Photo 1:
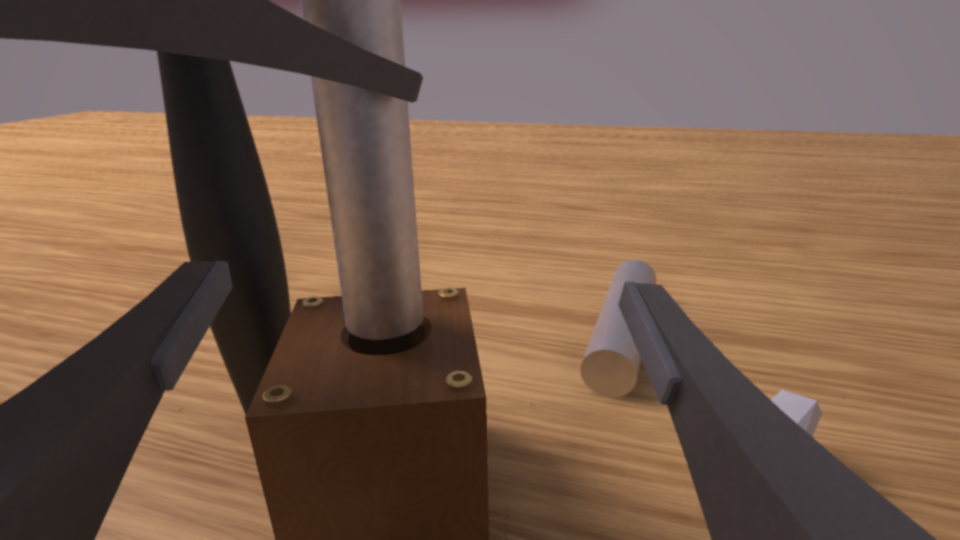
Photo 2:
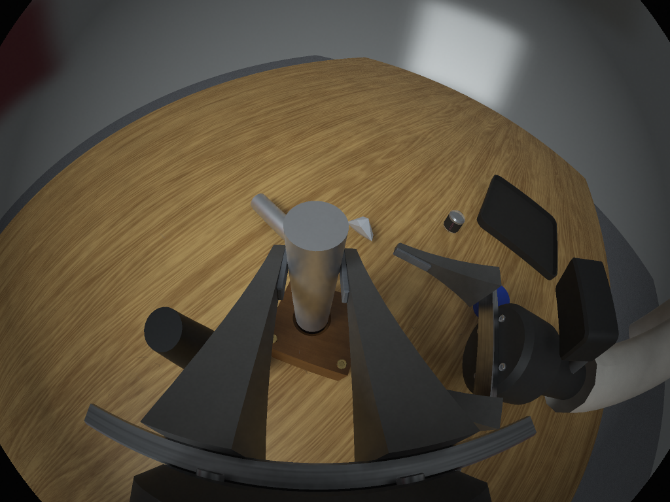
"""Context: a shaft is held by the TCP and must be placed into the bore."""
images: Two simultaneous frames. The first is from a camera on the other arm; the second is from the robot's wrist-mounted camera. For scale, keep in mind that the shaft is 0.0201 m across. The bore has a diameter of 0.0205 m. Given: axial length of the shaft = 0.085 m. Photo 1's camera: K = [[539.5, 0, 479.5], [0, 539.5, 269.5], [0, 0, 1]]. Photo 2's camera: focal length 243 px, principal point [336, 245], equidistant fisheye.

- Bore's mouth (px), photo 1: [386, 330]
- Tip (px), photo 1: [384, 319]
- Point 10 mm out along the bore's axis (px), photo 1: [382, 296]
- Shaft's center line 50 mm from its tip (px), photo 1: [364, 124]
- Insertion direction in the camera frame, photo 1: [0.02, 0.91, 0.41]
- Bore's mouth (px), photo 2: [312, 317]
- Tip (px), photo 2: [312, 316]
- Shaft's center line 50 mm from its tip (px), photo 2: [313, 278]
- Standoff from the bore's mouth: 3.4 mm
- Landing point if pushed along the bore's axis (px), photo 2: [312, 317]
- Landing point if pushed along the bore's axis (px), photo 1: [386, 330]

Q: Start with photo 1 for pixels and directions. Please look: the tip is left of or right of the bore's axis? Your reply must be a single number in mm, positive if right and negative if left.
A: -0.1

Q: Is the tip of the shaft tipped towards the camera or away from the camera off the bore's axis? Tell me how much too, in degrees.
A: 0°

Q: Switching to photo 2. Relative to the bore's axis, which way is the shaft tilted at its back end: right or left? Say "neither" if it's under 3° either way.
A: neither
